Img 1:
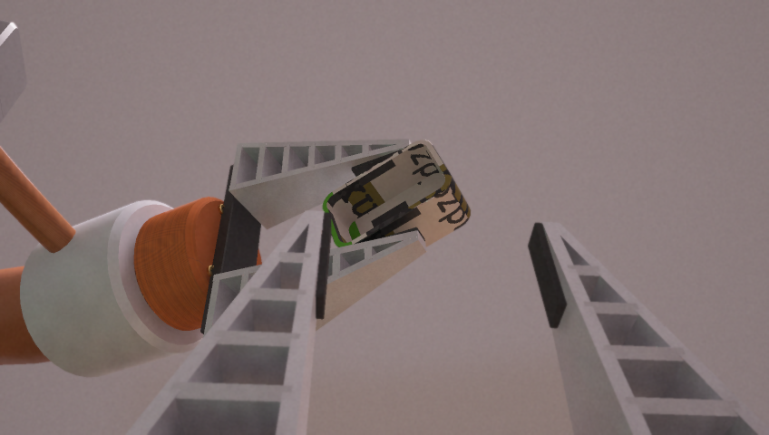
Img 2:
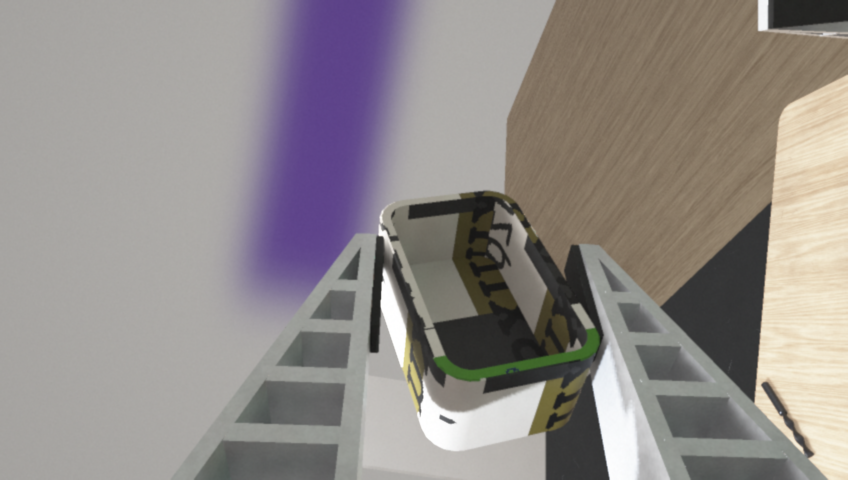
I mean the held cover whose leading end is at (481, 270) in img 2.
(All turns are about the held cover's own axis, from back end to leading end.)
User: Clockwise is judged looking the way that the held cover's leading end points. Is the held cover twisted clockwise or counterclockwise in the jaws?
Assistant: clockwise

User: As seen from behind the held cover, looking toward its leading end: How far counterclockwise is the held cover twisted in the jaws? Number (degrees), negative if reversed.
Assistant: -16

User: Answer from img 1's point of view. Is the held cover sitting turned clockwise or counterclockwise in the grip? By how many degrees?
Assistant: counterclockwise, 16°
